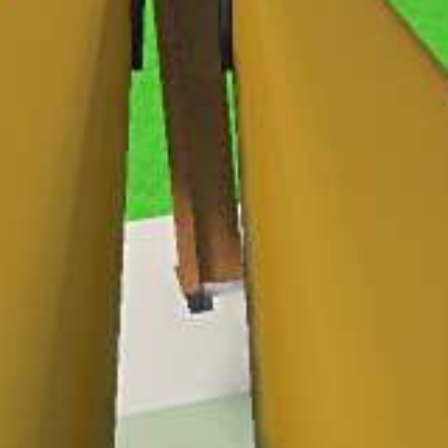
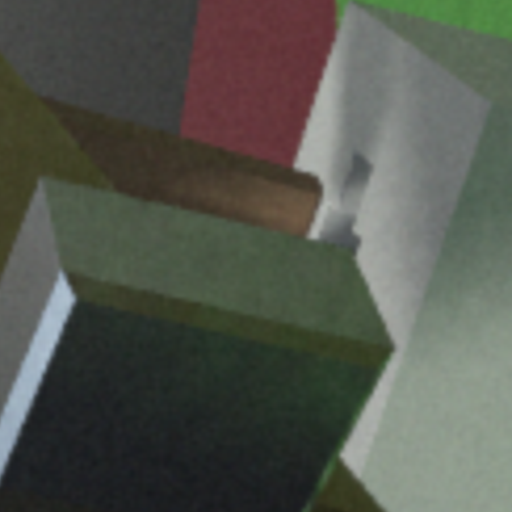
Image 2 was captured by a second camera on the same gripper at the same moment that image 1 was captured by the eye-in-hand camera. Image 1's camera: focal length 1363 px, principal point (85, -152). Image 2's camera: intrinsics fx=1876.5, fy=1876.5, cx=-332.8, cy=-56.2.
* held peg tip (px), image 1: (212, 278)
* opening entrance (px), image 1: (216, 283)
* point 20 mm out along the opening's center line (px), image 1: (215, 151)
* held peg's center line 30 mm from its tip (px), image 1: (191, 45)
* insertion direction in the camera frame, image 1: [0.05, 0.91, 0.41]
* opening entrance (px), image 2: (347, 209)
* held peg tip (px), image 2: (309, 226)
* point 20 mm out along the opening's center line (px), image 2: (106, 149)
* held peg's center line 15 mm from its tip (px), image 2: (121, 171)
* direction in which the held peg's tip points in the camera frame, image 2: [0.94, 0.27, -0.21]
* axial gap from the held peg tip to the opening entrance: 3.6 mm
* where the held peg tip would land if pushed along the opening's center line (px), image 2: (354, 237)
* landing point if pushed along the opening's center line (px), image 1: (212, 301)
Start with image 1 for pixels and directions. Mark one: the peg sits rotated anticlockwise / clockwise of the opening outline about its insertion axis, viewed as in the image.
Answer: clockwise
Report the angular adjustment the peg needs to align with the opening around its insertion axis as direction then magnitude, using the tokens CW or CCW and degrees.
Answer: CCW 15
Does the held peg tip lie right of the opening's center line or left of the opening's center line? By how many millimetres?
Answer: left, 0.4 mm
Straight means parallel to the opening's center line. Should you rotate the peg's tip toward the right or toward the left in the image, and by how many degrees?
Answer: Toward the left, 4°
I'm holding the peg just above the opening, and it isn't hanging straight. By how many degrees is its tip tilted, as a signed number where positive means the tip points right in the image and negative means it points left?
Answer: 4°
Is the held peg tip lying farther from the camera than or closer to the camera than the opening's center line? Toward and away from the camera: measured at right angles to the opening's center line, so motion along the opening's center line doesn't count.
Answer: closer
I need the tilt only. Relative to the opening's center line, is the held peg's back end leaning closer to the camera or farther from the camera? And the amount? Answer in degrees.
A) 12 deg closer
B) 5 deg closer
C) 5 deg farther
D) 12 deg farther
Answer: D
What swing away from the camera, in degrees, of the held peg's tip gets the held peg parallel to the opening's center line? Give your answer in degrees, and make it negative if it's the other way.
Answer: 12
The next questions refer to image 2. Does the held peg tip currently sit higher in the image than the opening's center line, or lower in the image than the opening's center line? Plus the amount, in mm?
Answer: lower, 2.1 mm
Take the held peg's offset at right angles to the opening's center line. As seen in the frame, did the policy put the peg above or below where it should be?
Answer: Below
